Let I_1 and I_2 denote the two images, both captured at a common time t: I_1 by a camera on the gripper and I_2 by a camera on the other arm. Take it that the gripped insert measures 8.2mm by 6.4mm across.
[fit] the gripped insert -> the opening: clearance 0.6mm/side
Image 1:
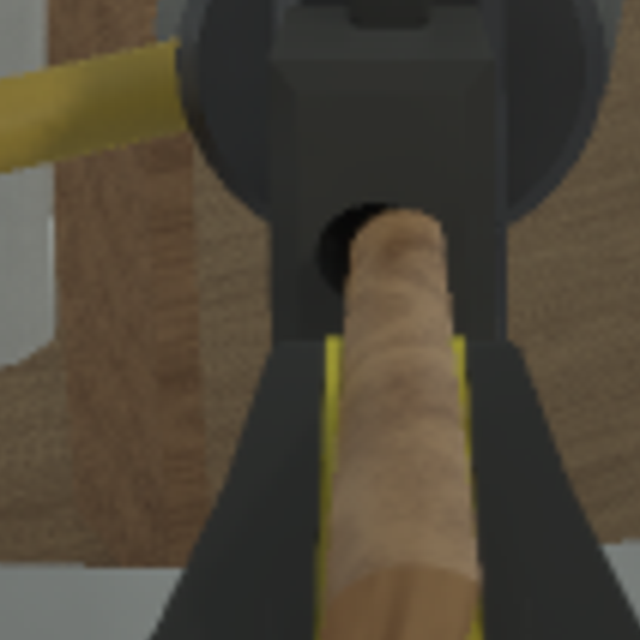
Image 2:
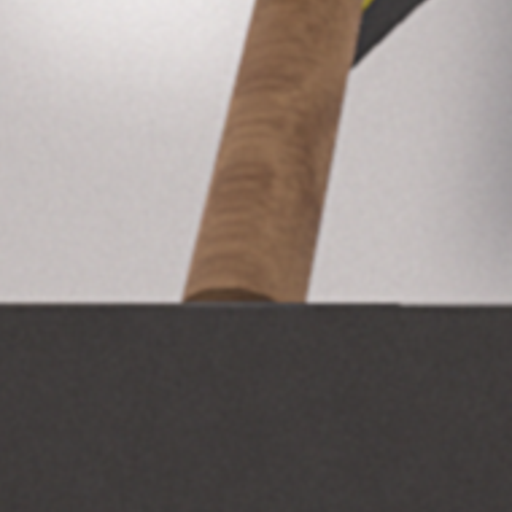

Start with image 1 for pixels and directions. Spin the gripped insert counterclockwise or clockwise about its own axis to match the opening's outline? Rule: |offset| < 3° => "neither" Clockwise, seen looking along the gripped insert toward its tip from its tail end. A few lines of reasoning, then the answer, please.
Across its tip, its midline runs from (362, 250) to (444, 264)
Matched to the opening, that would run from (361, 257) to (444, 257)
So it's rolled about 11° clockwise
Final answer: Counterclockwise

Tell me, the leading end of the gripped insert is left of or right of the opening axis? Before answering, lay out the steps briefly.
Tip at (403, 257), opening at (375, 255)
Gap along the axis ≈ 5.0 mm
Pushed straight in, it lands at (402, 241)
Its miss has a component of 27.8 px right
Scale that way ≈ 12.55 px/mm
Offset = 27.8 / 12.55 = 2.2 mm
Final answer: Right

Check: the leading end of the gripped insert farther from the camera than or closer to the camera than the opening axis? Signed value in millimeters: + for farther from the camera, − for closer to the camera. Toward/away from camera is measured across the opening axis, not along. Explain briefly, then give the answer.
Image 1: tip at (403, 257), opening at (375, 255)
Image 2: tip at (239, 326), opening at (237, 364)
Let g be the gap along the axis, d the offset away from image 1's camera, and s the offset to the right in image 1
s ≈ 2.2 mm
In image 1 it looks 0.1 mm out along the axis: 0.27 g + 0.96 d - 0.02 s = 0.1
In image 2 it looks 2.5 mm out along the axis: 0.8 g + 0.21 d - 0.56 s = 2.5
Solving: g = 5.0 mm, d = -1.3 mm
Final answer: -1.3

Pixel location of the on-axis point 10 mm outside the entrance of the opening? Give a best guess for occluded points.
(374, 288)

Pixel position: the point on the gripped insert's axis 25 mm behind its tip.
(405, 352)

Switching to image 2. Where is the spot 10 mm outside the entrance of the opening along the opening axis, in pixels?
(261, 249)

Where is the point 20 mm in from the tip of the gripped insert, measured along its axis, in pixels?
(283, 119)

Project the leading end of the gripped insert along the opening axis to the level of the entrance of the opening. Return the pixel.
(226, 385)

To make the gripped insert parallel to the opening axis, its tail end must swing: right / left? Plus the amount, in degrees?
0°

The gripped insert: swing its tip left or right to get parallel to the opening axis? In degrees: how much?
0°
